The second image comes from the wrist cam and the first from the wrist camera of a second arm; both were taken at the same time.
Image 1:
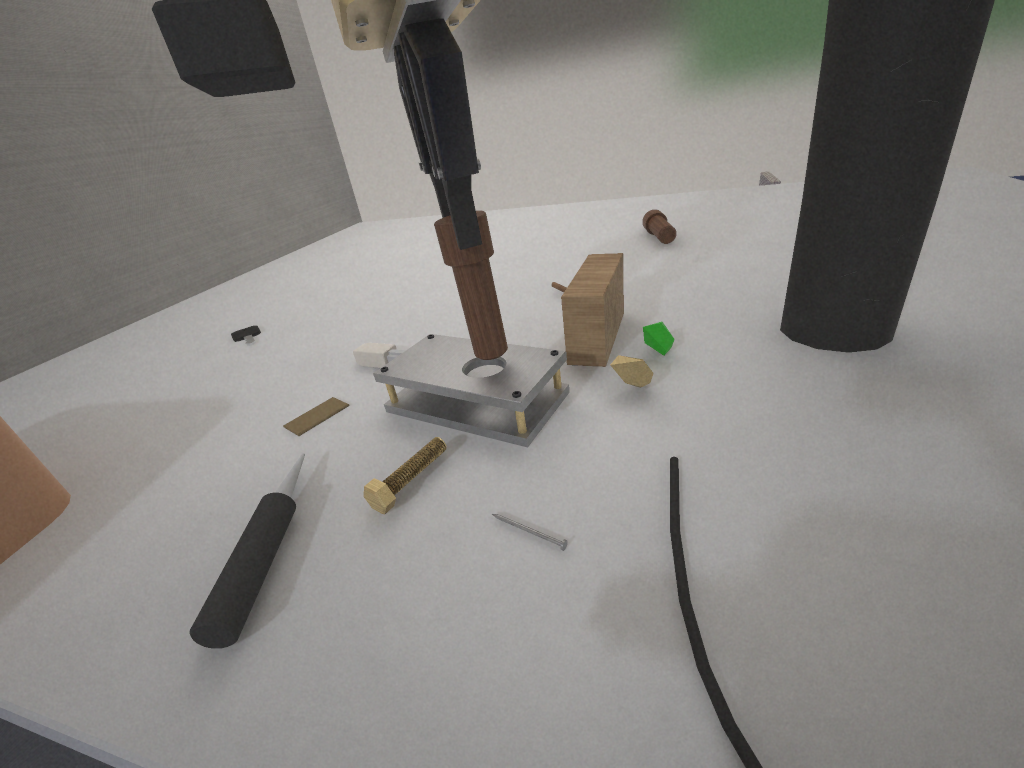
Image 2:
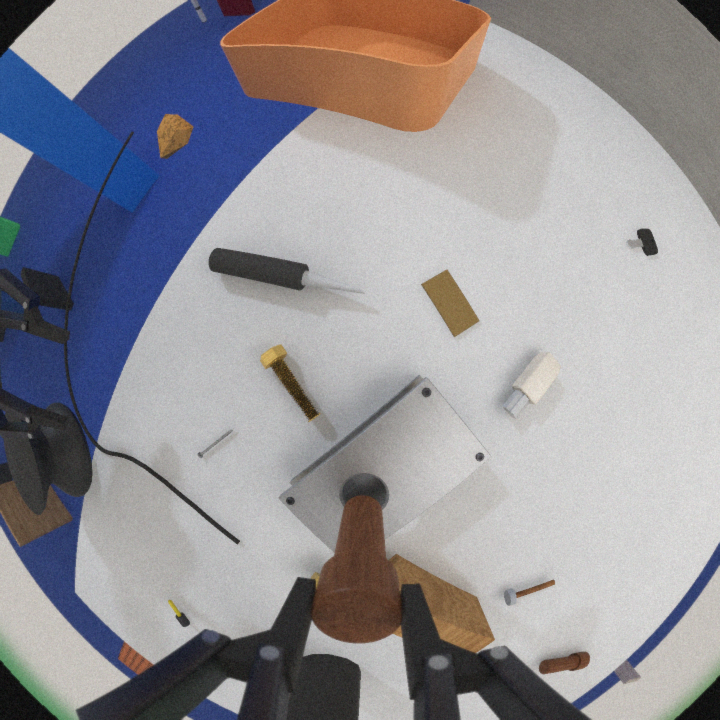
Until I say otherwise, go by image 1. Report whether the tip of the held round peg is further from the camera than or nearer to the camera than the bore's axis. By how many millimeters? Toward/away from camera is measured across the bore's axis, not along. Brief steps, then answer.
Image 1: tip at (491, 353), bore at (484, 366)
Image 2: tip at (362, 510), bore at (364, 495)
Let g be the gap along the axis, d the offset away from image 1's camera, and s the offset to the right in image 1
s ≈ 6.1 mm
In image 1 it looks 6.9 mm out along the axis: 0.88 g + 0.47 d - 0.01 s = 6.9
In image 2 it looks -0.1 mm across the axis (right is positive): 0.99 d - 0.14 s = -0.1
Solving: g = 7.5 mm, d = 0.8 mm
=> 0.8 mm further
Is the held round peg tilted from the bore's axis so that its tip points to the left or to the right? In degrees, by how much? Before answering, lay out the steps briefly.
Tip at (491, 353)
50 mm back along its center line: (473, 275)
If it were straight, that would be at (477, 274)
The difference has a component of 4.1 px to the left
At about 1.78 px/mm, that's 4.1 / 1.78 = 2.3 mm
Its back end leans asin(2.3 / 50) = 3° that way, so its tip points to the right
=> 3° right
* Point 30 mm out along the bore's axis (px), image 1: (475, 322)
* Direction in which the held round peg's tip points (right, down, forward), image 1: [0.18, 0.84, 0.51]
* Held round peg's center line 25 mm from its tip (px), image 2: (361, 533)
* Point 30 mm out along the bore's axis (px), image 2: (362, 522)
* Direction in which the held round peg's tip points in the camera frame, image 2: [0.01, 0.05, 1.00]
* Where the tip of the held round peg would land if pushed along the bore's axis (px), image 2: (363, 504)
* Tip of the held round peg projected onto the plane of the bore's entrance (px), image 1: (493, 363)
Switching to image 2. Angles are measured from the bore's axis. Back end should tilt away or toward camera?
away
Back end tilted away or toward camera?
toward
